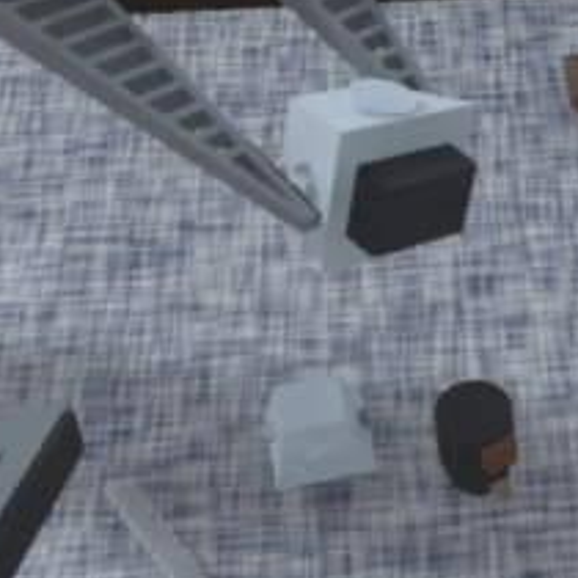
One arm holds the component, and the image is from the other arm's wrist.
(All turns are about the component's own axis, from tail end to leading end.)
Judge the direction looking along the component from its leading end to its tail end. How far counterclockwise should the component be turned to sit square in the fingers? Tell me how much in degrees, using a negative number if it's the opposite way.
13
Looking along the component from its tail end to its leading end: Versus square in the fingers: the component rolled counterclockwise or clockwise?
counterclockwise
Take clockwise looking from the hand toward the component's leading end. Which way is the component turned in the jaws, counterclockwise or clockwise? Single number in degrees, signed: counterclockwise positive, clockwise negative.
13
